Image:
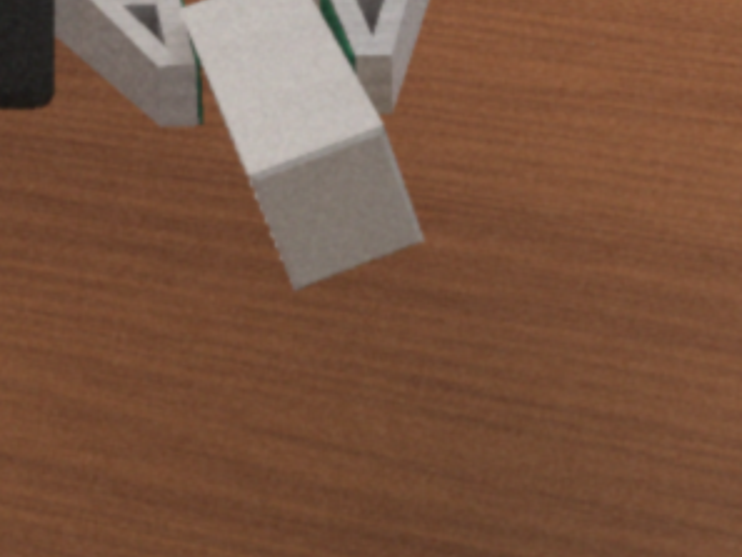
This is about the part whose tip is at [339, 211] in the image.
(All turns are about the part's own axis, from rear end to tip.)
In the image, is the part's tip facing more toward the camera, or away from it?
toward
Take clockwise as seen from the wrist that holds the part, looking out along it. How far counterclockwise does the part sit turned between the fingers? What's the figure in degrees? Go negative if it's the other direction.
-18
